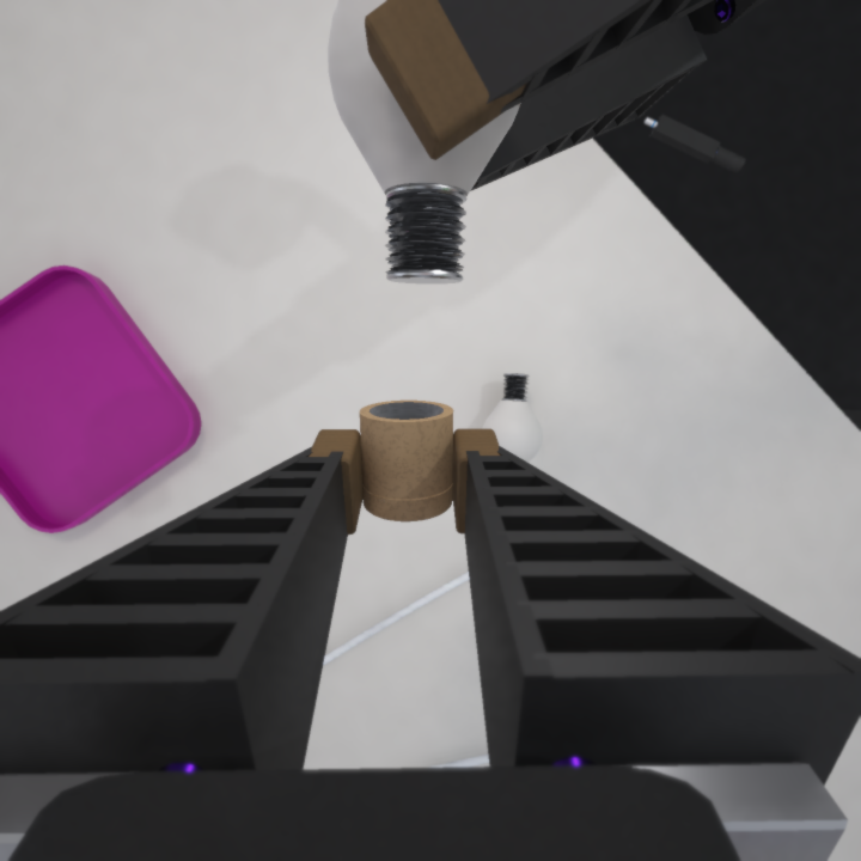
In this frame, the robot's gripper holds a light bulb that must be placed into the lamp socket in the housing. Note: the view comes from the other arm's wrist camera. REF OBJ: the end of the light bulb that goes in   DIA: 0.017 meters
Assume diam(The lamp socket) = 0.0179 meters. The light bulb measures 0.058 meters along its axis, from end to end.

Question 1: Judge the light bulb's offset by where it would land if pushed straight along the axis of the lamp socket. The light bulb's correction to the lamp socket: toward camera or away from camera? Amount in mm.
Away from camera, 5.5 mm.
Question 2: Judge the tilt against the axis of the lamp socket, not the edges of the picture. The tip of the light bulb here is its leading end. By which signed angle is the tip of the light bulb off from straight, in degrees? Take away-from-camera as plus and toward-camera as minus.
-4°
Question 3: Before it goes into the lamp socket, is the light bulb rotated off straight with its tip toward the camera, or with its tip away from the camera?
It's rotated with its tip toward the camera.
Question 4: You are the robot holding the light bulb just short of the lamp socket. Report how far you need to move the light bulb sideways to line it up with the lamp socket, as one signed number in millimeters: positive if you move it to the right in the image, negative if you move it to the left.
-4.3 mm
